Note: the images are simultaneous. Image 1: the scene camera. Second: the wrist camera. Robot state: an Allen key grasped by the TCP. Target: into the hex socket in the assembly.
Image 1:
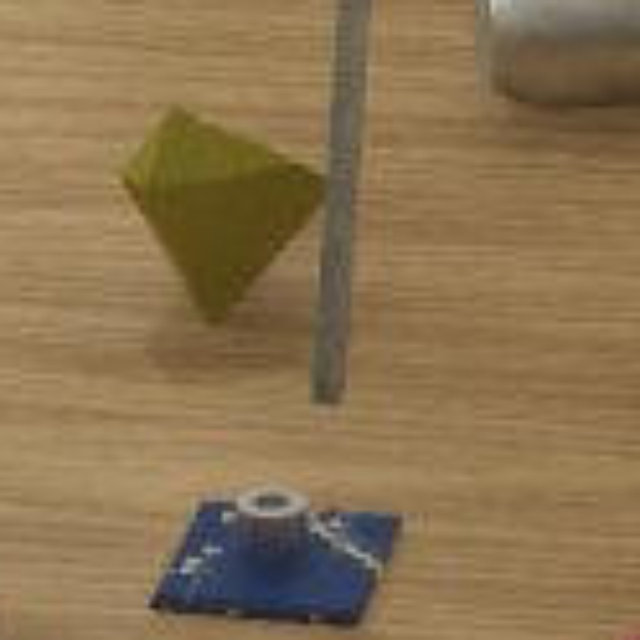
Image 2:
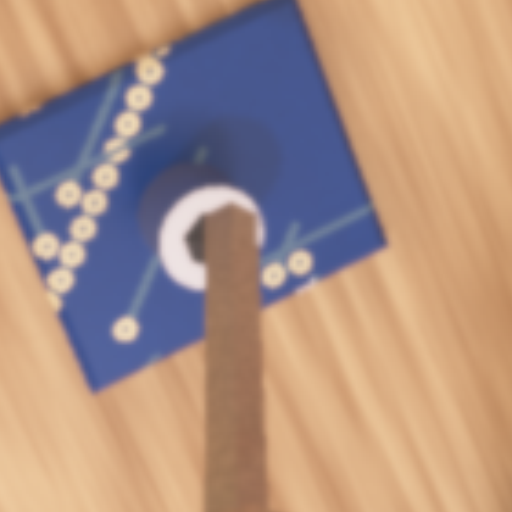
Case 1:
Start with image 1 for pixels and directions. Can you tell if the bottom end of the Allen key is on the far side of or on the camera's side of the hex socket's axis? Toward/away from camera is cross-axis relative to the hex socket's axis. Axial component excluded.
camera's side
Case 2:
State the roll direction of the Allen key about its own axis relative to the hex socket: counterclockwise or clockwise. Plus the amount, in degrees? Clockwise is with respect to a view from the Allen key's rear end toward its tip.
20° clockwise
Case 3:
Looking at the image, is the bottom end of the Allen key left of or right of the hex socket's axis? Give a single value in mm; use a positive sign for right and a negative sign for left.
+6.3
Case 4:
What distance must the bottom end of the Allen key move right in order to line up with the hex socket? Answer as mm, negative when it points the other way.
-6.3
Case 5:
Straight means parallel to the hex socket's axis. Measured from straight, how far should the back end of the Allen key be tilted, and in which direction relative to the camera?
18°, toward the camera
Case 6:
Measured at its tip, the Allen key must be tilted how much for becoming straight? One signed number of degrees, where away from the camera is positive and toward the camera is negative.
+18°
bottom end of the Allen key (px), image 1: [327, 404]
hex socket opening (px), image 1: [271, 501]
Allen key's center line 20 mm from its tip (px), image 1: [339, 223]
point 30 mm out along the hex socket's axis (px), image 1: [268, 252]
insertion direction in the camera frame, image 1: [0.01, 0.88, 0.47]
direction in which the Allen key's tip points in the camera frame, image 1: [-0.06, 0.98, 0.17]
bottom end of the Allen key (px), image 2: [231, 225]
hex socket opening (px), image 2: [211, 238]
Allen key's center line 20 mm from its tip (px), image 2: [233, 375]
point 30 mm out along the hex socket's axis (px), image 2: [359, 404]
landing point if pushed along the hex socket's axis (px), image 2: [178, 168]
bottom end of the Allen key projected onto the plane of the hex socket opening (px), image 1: [327, 504]
